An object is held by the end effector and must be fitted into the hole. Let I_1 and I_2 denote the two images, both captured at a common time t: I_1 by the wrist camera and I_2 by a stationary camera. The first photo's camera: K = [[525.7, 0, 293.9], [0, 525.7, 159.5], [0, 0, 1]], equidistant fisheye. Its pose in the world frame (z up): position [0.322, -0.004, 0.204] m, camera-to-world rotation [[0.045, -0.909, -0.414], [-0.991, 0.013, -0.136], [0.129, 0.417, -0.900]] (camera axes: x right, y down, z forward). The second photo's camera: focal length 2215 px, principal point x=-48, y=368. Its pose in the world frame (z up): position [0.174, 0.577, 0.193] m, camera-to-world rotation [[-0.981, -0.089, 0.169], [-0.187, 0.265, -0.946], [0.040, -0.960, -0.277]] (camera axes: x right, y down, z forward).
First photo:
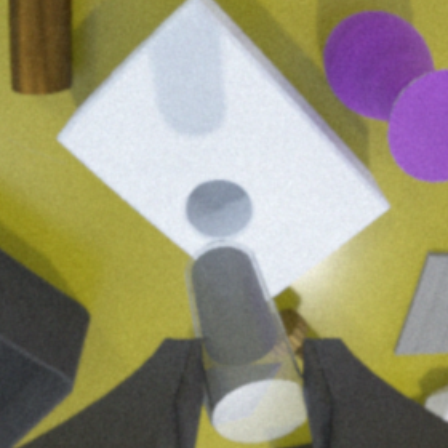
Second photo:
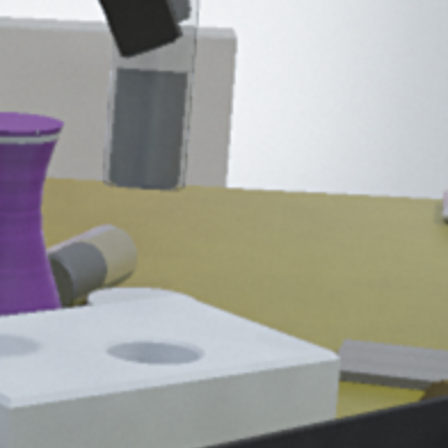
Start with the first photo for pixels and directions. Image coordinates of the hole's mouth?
x=219, y=210
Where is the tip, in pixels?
x=221, y=269
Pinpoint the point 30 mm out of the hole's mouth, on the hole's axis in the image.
x=219, y=257
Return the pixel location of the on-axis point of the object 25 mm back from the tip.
x=236, y=324
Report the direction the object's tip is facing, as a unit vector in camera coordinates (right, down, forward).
[-0.27, -0.41, 0.87]
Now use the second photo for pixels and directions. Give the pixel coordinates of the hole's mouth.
x=153, y=350
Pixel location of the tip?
x=143, y=187
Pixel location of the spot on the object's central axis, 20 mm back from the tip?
x=149, y=111
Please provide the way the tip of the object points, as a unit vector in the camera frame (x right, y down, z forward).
[-0.07, 0.99, 0.14]
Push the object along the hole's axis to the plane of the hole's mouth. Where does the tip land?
x=132, y=348
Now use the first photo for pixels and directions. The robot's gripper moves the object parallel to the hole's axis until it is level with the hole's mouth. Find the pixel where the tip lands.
x=220, y=197
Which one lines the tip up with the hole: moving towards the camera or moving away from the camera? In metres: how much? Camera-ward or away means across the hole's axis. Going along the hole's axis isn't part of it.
0.006 m away
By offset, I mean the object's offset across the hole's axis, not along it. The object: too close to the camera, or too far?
Too close
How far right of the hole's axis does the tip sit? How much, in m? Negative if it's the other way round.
0.001
